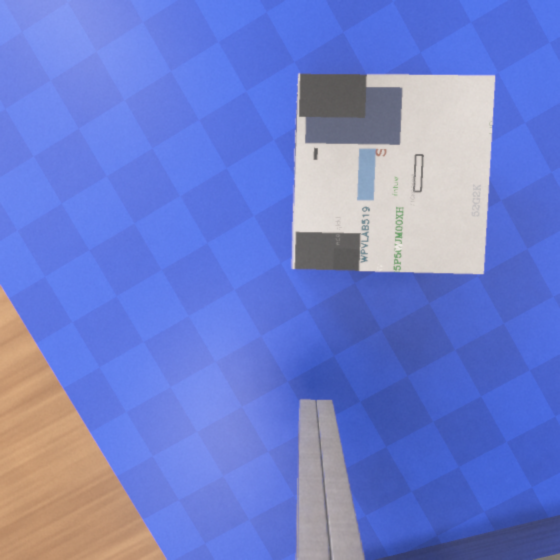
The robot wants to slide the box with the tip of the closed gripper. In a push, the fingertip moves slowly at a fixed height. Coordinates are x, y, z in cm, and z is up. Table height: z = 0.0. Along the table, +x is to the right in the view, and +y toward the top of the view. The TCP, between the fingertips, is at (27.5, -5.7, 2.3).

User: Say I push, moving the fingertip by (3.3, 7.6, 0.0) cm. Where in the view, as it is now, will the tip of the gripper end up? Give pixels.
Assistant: (412, 207)

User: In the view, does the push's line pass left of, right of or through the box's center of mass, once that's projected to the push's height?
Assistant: Right of it

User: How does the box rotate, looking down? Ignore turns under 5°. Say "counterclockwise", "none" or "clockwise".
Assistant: counterclockwise
